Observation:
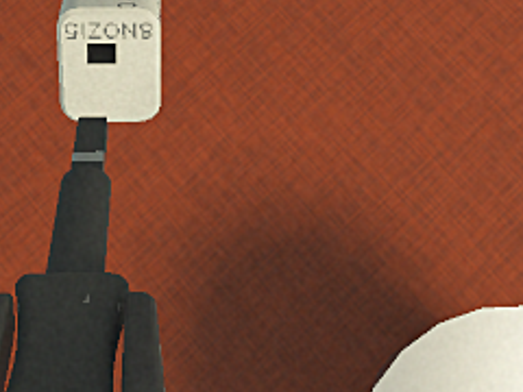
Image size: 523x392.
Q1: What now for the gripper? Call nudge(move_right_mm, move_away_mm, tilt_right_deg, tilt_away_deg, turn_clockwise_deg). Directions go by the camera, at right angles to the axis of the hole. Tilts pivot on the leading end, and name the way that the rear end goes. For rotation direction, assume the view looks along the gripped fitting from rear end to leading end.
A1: nudge(0.0, 0.0, 0, 0, 0)
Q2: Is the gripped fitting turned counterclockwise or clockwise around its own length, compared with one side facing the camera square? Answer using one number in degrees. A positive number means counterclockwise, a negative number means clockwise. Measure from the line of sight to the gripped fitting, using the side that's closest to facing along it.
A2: 8
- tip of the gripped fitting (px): [93, 124]
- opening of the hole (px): [101, 53]
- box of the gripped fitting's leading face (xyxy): [80, 116, 105, 131]
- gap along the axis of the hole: 19.5 mm
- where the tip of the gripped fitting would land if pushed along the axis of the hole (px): [101, 53]
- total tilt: 0°
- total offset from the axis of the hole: 0.0 mm
